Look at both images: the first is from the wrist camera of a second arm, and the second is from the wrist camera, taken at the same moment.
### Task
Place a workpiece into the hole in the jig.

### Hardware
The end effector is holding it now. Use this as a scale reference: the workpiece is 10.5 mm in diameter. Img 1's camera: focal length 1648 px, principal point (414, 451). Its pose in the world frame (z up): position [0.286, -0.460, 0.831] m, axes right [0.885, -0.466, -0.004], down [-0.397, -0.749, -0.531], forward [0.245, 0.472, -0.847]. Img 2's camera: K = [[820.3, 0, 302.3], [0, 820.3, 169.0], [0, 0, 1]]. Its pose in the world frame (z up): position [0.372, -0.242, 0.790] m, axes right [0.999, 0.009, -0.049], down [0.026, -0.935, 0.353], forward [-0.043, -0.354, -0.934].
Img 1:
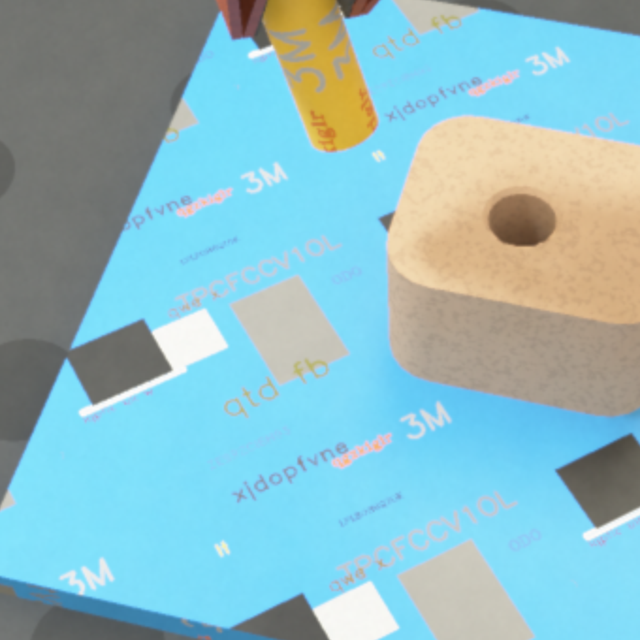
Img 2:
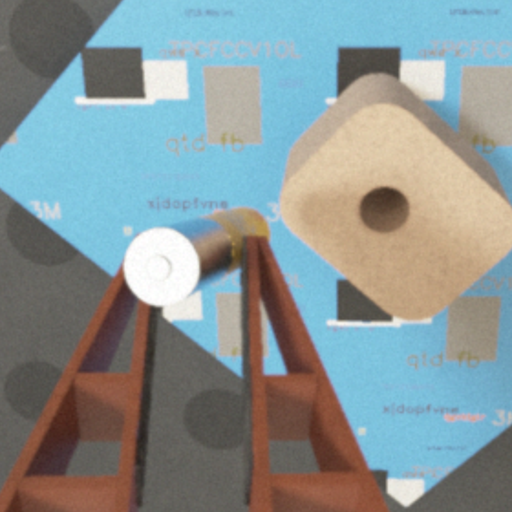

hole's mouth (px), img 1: (522, 216)
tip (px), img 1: (345, 132)
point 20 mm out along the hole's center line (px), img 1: (529, 130)
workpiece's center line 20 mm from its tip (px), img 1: (300, 12)
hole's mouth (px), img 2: (384, 211)
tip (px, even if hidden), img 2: (243, 234)
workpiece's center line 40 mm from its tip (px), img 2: (170, 263)
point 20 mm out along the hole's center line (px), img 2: (389, 252)
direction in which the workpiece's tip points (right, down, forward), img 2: [0.18, -0.02, 0.98]
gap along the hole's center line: 2.73 cm
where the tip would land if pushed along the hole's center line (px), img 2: (258, 180)
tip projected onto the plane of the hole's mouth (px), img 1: (351, 251)
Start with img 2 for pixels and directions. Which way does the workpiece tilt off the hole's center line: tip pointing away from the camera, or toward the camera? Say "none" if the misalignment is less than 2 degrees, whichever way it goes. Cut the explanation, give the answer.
away
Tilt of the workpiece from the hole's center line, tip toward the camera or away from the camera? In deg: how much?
away, 19 degrees
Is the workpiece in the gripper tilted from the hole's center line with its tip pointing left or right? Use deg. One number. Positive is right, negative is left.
9
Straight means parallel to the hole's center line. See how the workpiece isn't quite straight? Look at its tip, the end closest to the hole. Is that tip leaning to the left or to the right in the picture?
Right
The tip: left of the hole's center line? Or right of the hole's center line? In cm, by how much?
left, 2.78 cm
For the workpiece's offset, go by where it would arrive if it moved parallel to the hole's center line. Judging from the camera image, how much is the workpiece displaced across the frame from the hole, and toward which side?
27.8 mm toward the left
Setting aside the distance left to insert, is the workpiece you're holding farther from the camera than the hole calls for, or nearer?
Nearer
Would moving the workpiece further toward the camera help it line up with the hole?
No
